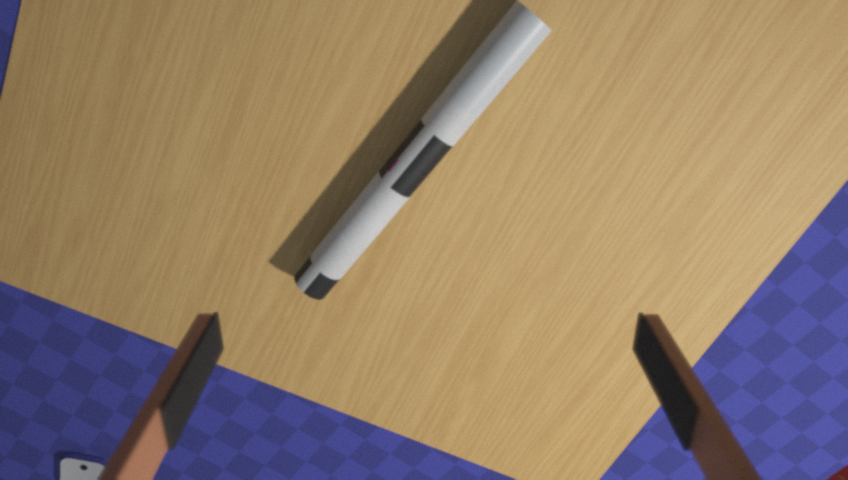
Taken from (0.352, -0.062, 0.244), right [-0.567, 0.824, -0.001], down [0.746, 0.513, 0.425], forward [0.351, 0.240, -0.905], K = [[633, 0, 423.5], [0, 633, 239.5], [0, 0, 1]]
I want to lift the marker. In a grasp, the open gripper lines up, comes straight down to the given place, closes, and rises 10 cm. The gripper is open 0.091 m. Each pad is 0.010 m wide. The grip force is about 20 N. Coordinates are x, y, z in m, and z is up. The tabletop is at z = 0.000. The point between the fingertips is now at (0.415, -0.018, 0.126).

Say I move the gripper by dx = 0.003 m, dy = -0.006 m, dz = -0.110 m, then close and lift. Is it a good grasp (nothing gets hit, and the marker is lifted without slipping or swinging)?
No.
